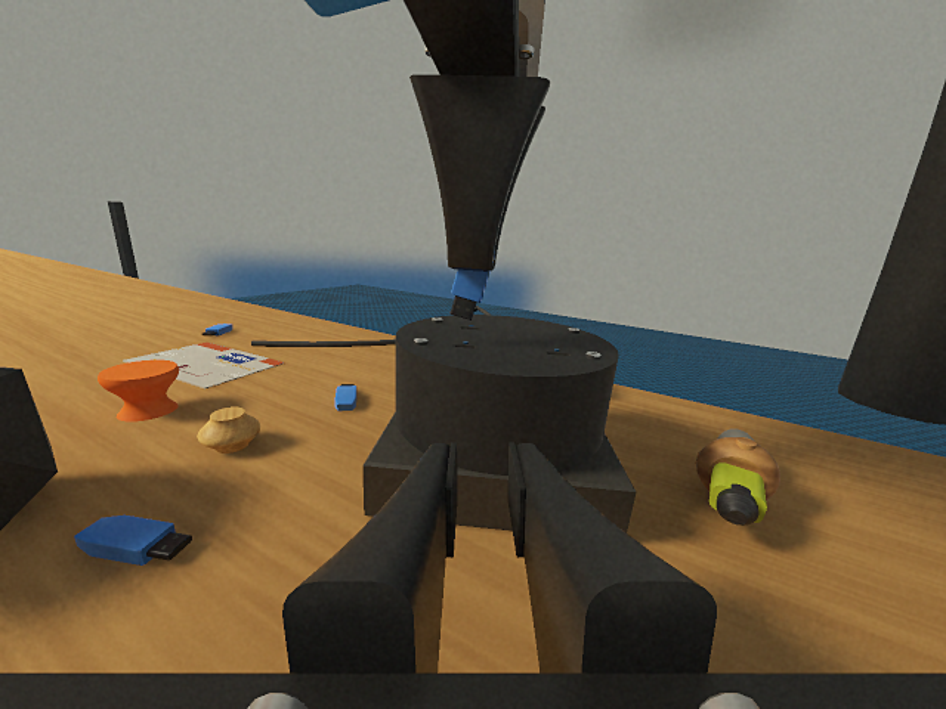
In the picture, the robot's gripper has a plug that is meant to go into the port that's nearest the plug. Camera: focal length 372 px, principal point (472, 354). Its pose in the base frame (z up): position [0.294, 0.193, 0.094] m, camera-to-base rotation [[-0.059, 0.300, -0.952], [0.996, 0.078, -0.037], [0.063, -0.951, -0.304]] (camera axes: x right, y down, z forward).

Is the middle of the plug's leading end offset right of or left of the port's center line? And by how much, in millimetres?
2 mm left
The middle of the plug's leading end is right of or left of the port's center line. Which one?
left
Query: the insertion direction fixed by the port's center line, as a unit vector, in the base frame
[0.00, 0.00, -1.00]
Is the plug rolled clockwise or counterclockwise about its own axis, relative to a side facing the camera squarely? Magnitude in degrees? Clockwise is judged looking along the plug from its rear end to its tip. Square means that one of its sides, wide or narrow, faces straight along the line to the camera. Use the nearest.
Can't tell exactly from this view: probably between 25.0 deg clockwise and 5.0 deg counterclockwise. A closer look or another angle would help.
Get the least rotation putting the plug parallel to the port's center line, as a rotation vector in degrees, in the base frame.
[12, 12, 0]
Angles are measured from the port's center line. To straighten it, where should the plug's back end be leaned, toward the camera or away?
It should be leaned toward the camera.
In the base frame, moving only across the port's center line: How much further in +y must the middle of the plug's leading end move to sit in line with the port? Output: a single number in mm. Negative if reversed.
2
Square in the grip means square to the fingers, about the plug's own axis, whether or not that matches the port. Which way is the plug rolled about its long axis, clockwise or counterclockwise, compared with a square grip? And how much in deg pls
Unclear from this view: probably between 6.0 deg clockwise and 24.0 deg counterclockwise. A closer look or another angle would help.
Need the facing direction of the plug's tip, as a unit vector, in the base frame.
[0.20, -0.21, -0.96]
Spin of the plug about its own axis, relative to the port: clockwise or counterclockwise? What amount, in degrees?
Hard to tell from this view: somewhere between 14.0 deg clockwise and 17.0 deg counterclockwise. A closer look or another angle would help.
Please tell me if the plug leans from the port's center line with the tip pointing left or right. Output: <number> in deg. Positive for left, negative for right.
13.1
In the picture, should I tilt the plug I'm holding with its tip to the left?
No
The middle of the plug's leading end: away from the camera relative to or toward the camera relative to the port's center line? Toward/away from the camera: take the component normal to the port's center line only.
away
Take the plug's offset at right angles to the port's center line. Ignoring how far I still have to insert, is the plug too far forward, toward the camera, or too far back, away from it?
It's too far back.
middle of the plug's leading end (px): (460, 317)
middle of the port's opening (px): (464, 346)
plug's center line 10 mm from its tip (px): (468, 290)
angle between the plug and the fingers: 16.7 deg
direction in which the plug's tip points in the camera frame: [-0.28, 0.95, 0.11]
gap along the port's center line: 10 mm
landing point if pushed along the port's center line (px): (459, 342)
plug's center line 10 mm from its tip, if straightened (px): (462, 289)
